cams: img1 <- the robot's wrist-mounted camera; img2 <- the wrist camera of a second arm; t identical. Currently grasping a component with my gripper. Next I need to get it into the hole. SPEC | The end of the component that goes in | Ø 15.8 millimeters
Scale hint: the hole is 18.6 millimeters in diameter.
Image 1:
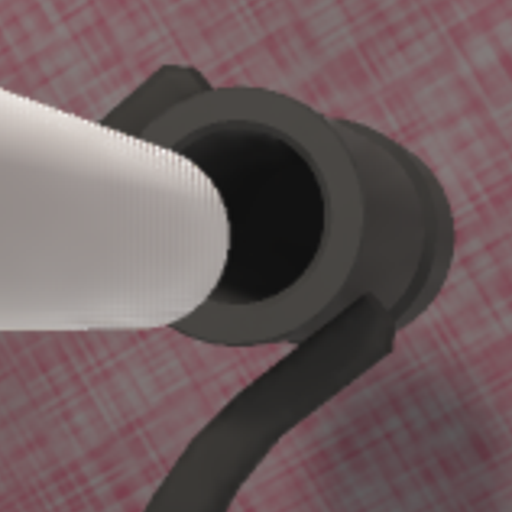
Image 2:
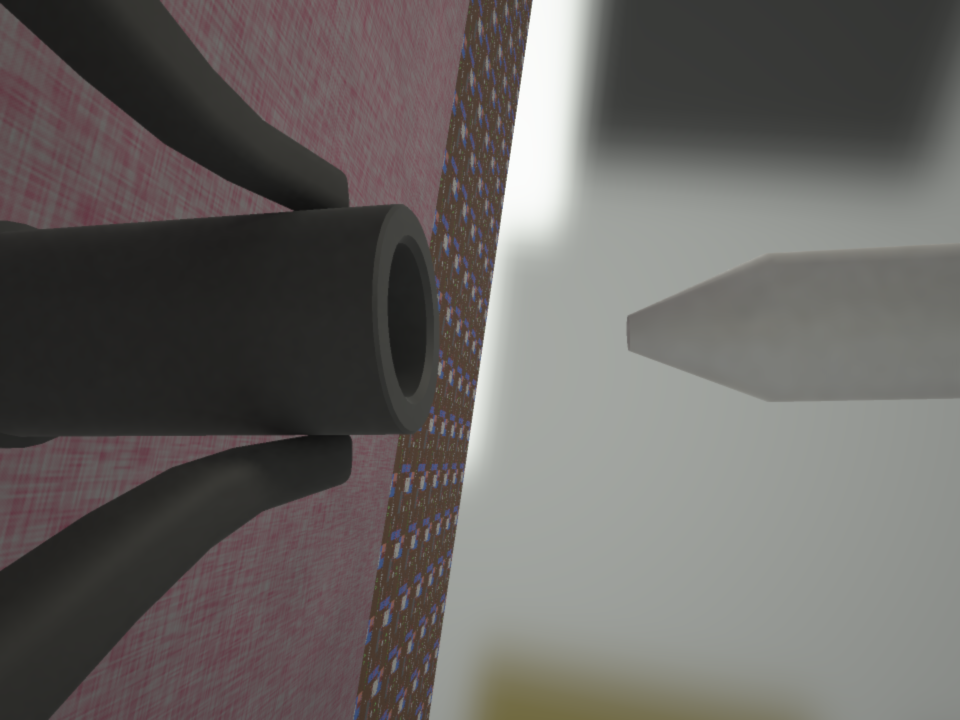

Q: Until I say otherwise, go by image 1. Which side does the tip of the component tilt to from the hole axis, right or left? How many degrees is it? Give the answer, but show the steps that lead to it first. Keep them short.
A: Tip at (176, 243)
30 mm back along its center line: (88, 228)
If it were straight, that would be at (86, 233)
The difference has a component of 2.8 px right
At about 12.3 px/mm, that's 2.8 / 12.3 = 0.2 mm
Its rear end leans asin(0.2 / 30) = 0° that way
Answer: 0 deg
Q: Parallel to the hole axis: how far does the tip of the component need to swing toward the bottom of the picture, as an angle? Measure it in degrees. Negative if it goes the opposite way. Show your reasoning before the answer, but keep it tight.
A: Tip at (176, 243)
30 mm back along its center line: (88, 228)
If it were straight, that would be at (86, 233)
The difference has a component of 4.8 px toward the top of the picture
At about 12.79 px/mm, that's 4.8 / 12.79 = 0.4 mm
Its rear end leans asin(0.4 / 30) = 1° that way, so its tip points toward the bottom of the picture
Answer: -1
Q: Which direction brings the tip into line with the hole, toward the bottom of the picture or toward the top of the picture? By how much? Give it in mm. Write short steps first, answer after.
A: Tip at (176, 243), hole at (235, 216)
Gap along the axis ≈ 25.0 mm
Pushed straight in, it lands at (231, 249)
Its miss has a component of 33.4 px toward the bottom of the picture
Scale that way ≈ 9.49 px/mm
Offset = 33.4 / 9.49 = 3.5 mm
Answer: Up, 3.5 mm
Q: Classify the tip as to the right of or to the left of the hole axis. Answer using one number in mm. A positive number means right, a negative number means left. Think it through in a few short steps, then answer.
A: Tip at (176, 243), hole at (235, 216)
Gap along the axis ≈ 25.0 mm
Pushed straight in, it lands at (231, 249)
Its miss has a component of 3.7 px left
Scale that way ≈ 9.36 px/mm
Offset = 3.7 / 9.36 = 0.4 mm
Answer: -0.4
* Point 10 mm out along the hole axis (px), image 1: (214, 212)
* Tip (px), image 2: (628, 333)
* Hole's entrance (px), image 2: (414, 320)
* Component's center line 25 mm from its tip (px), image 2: (875, 324)
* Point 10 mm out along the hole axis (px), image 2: (495, 317)
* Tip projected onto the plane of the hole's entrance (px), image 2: (408, 340)
